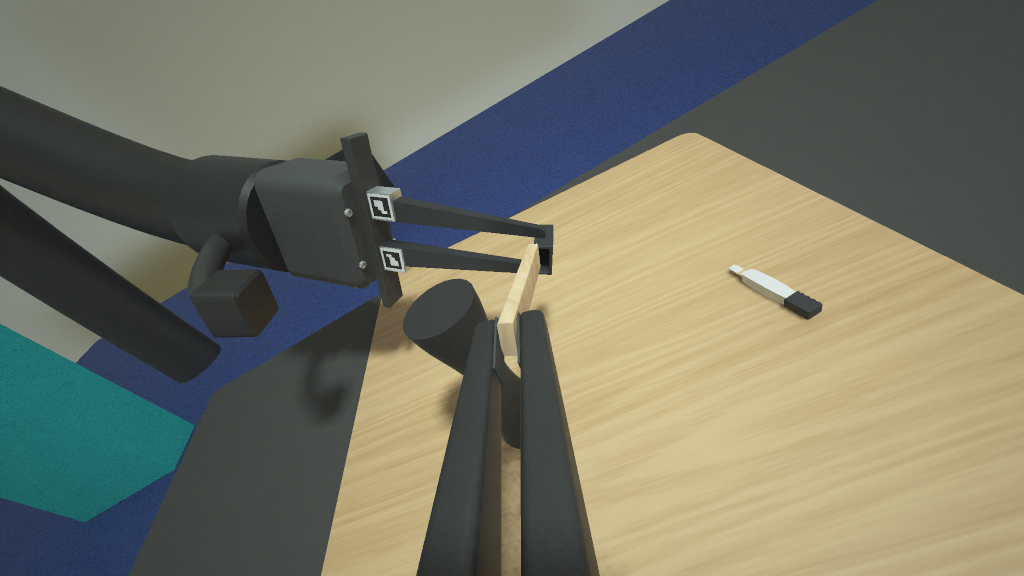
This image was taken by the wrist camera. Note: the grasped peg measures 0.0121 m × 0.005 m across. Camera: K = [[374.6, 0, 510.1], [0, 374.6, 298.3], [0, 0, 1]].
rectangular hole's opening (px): [542, 260]
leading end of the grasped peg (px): [534, 256]
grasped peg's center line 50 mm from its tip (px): [518, 305]
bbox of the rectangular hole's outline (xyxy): [536, 249, 549, 272]
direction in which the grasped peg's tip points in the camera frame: [0.17, -0.46, 0.87]
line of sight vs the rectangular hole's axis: 29°
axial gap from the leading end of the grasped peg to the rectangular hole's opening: 17.2 mm
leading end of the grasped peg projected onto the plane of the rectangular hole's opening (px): [535, 240]
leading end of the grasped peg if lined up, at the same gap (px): [541, 277]

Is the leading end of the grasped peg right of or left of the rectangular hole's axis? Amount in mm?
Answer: left, 4.5 mm

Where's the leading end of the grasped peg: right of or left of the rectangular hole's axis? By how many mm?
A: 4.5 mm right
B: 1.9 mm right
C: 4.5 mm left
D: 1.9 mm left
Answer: C

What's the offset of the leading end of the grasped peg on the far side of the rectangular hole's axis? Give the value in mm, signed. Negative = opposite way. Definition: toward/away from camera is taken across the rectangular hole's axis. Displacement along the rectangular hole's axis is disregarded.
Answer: -11.6

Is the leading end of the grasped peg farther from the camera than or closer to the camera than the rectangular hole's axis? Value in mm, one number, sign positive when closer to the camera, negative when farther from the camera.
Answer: +11.6

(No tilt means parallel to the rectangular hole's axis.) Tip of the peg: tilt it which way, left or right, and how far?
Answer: 4° to the left

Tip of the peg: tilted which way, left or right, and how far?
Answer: 4° to the right

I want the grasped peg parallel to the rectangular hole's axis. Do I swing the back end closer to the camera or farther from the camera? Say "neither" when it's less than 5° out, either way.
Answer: farther

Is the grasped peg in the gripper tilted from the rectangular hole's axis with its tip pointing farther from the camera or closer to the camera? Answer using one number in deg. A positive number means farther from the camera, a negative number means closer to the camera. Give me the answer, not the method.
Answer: +7

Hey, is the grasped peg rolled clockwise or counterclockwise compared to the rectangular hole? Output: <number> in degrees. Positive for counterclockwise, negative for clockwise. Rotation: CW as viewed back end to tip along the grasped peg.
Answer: +8

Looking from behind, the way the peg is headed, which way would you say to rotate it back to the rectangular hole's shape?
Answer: Clockwise.

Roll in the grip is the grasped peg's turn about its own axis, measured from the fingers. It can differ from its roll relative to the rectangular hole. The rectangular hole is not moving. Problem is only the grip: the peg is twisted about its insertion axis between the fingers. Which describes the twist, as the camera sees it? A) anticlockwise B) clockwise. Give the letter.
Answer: B

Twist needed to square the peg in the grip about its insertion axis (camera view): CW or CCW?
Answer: CCW
